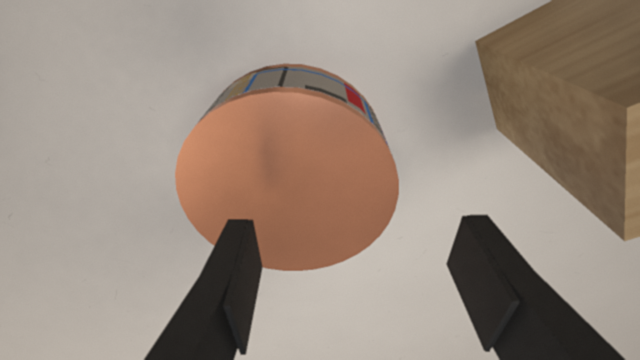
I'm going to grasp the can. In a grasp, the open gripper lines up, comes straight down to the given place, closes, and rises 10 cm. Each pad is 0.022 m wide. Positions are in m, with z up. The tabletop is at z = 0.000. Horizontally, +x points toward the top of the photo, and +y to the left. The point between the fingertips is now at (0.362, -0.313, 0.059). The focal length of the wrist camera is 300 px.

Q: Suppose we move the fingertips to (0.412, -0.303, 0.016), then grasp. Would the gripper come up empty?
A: Yes.

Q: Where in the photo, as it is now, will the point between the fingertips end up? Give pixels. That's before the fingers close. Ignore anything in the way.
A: (322, 43)

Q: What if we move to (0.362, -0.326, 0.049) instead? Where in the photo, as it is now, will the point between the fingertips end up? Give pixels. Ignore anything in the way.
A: (389, 222)

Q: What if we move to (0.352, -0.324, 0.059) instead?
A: (384, 262)

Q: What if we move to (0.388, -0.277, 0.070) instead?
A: (213, 199)
